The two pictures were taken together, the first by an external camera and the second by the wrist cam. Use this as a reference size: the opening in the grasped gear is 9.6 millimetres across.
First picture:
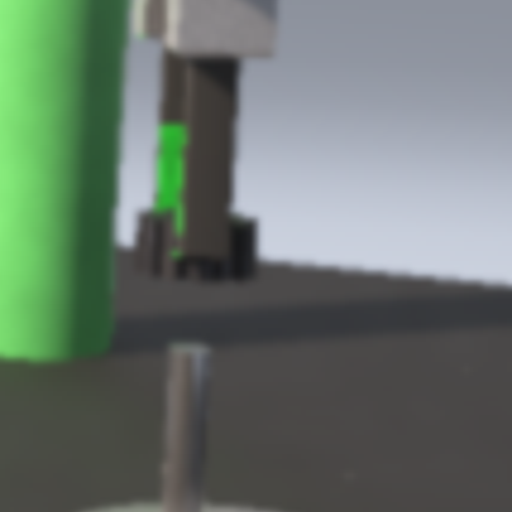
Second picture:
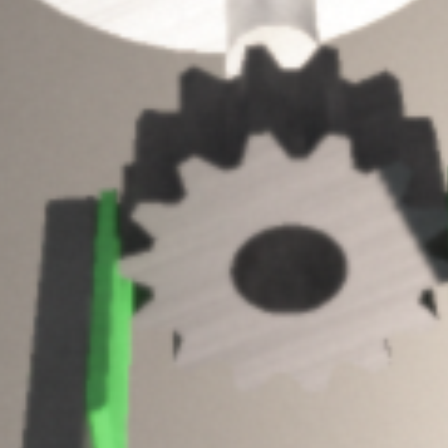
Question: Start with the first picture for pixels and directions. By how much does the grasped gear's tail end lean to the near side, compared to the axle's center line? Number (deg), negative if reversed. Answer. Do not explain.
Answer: 0
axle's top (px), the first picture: (190, 348)
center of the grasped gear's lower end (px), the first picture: (194, 273)
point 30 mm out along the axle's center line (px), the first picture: (198, 215)
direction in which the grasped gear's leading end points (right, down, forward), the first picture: [-0.04, 1.00, 0.08]
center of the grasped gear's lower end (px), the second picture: (283, 175)
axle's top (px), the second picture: (274, 66)
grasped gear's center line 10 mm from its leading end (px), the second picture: (288, 248)
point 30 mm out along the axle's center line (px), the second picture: (290, 270)
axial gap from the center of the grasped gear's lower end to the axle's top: 17.0 mm
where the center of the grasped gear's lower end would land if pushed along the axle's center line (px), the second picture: (274, 67)
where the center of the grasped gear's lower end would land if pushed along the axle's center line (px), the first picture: (190, 348)
